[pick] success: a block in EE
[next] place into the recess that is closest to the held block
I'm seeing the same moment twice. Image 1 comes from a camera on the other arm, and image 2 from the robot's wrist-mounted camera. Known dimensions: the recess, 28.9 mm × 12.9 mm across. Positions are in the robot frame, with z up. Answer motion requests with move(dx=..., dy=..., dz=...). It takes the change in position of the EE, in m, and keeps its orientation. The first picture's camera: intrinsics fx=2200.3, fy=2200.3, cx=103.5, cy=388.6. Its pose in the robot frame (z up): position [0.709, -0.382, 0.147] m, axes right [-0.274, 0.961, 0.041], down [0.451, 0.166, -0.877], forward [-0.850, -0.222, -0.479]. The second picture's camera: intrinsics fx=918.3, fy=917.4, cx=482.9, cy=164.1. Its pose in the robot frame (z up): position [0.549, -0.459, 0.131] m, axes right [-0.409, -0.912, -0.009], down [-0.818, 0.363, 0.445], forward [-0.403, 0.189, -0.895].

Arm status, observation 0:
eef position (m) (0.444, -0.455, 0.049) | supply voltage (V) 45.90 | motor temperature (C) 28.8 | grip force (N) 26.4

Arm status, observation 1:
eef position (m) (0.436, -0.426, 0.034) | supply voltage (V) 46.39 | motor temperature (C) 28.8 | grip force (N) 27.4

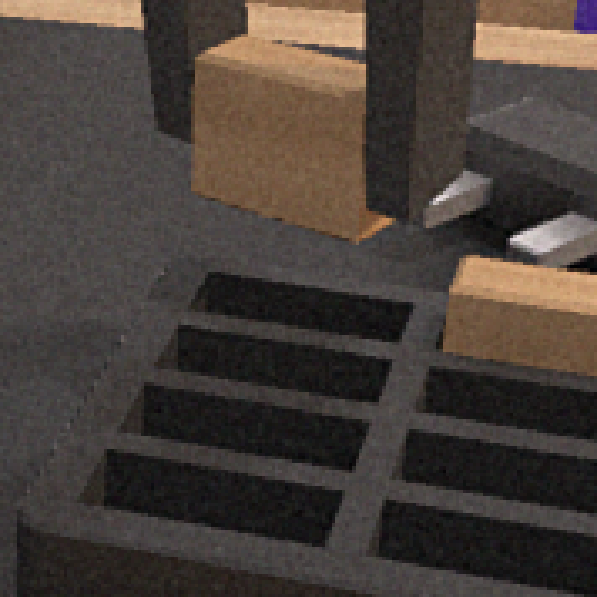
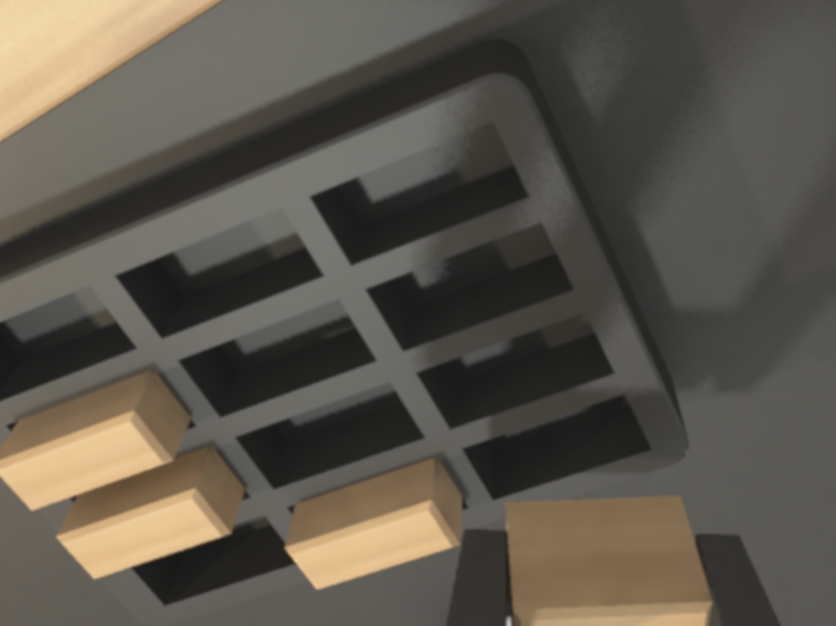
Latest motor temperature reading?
28.8 C

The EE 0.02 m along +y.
move(dx=0.000, dy=0.020, dz=0.000)
